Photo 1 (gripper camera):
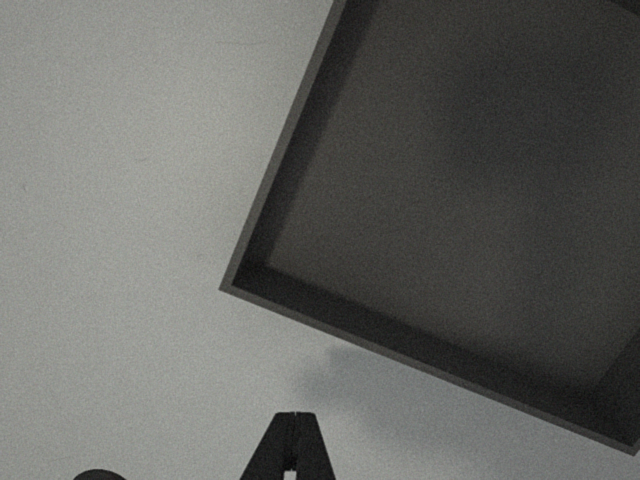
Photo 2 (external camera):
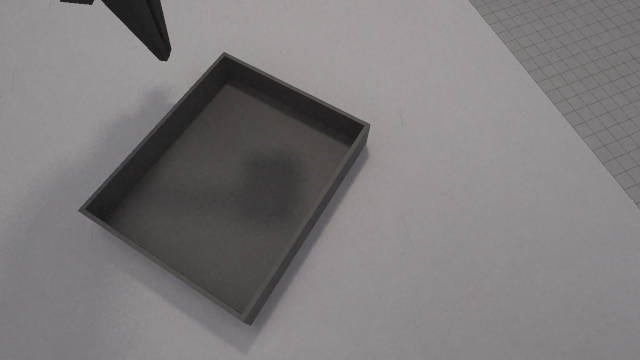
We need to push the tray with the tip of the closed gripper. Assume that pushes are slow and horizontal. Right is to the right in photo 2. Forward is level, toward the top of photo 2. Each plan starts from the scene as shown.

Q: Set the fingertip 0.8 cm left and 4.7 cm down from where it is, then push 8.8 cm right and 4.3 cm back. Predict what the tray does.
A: It slides, and turns clockwise by about 20° (seen from above).

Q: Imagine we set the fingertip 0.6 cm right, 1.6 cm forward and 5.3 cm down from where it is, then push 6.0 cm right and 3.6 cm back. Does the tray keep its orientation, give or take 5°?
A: No.

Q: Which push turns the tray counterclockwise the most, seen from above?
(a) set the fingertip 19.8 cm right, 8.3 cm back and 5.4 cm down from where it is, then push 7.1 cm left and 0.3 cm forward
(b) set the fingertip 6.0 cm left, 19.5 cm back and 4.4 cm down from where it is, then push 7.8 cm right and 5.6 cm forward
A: (a)

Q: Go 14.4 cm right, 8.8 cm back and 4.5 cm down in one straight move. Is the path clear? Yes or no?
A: Yes
